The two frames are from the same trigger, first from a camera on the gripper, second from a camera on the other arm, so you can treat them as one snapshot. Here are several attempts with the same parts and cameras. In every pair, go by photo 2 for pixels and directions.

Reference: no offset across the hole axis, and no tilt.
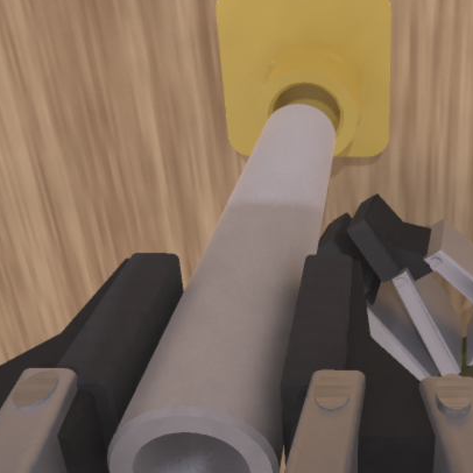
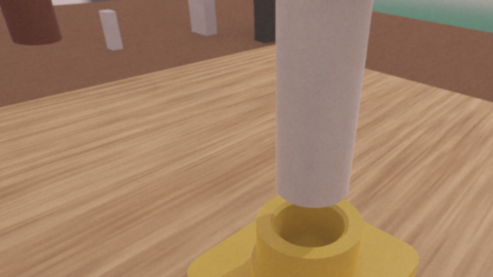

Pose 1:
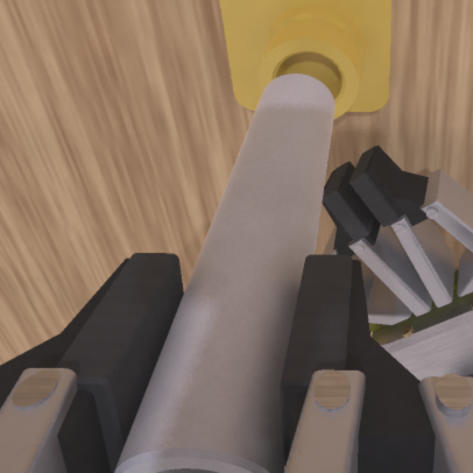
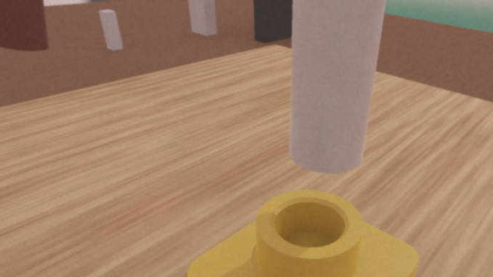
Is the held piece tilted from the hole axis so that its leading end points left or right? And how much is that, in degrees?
0.0°

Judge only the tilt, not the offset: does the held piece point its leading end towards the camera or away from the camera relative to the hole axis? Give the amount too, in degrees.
0.0°

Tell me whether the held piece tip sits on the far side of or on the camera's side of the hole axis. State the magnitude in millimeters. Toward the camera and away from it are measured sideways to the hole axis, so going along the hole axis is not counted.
Far side, 5 mm

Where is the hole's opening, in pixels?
x=310, y=220

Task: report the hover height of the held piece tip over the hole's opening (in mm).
22 mm
